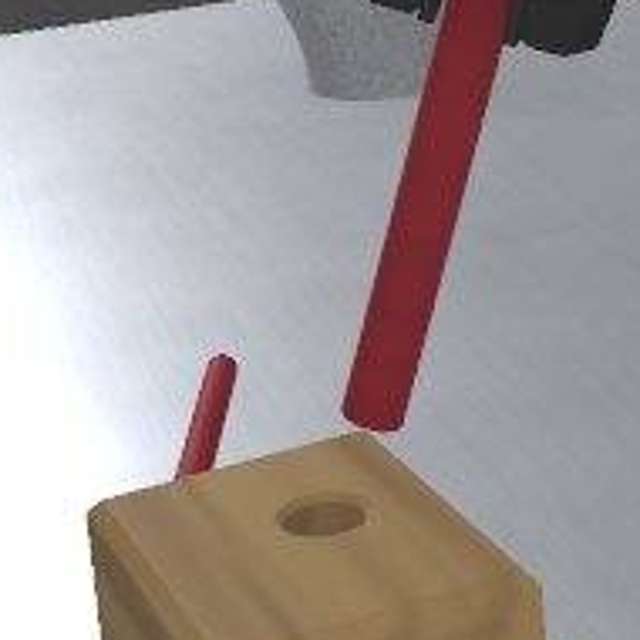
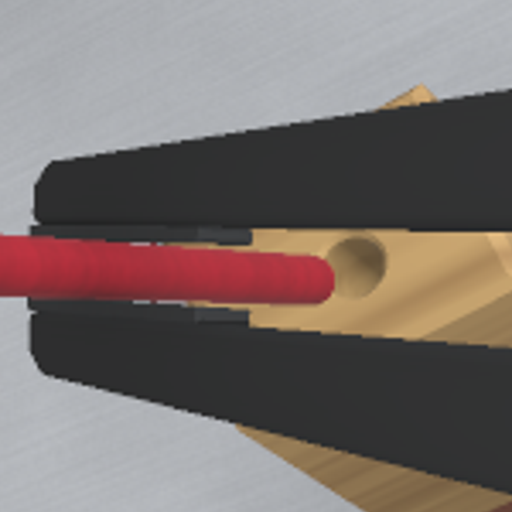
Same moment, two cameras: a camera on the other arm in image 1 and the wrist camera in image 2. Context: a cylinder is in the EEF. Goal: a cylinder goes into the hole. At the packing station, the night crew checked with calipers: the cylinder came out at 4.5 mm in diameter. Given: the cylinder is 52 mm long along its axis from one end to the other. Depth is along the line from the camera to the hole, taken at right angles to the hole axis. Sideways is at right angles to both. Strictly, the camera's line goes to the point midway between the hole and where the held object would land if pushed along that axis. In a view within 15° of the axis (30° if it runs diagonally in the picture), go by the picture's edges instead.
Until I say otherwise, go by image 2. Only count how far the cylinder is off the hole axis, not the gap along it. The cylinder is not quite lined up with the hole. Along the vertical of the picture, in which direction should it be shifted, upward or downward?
Upward

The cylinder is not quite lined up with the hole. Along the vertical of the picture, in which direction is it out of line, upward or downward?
Downward

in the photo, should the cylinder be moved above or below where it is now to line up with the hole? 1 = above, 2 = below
1

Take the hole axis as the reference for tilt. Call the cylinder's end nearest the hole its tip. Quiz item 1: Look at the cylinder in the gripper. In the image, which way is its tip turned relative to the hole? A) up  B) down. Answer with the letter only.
A

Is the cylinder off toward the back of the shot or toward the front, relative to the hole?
Toward the front

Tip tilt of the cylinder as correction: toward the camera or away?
As correction, the tip should be tilted 11° toward the camera.
